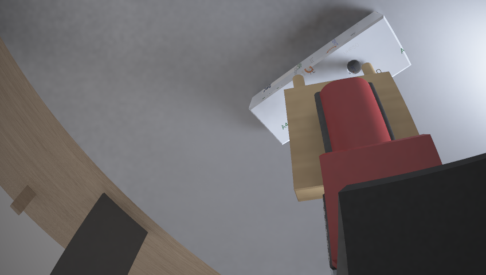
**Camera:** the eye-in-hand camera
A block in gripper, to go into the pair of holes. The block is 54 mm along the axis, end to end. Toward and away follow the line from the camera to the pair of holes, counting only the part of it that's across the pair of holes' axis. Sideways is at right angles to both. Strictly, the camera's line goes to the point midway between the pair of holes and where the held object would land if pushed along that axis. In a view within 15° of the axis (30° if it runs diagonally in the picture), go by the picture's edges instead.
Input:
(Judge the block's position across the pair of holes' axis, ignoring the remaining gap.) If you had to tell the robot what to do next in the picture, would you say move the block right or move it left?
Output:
I'd say move it left.
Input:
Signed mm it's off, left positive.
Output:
-5 mm
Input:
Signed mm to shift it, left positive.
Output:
5 mm
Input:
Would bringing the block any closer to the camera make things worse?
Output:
Yes
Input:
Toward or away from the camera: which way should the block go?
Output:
Away from the camera
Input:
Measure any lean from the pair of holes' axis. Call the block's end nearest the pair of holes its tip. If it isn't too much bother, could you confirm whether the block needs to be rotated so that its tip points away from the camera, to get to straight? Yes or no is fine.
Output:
Yes
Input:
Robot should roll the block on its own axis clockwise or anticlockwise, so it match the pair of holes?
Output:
anticlockwise
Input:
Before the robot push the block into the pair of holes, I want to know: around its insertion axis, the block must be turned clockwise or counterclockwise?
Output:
Counterclockwise
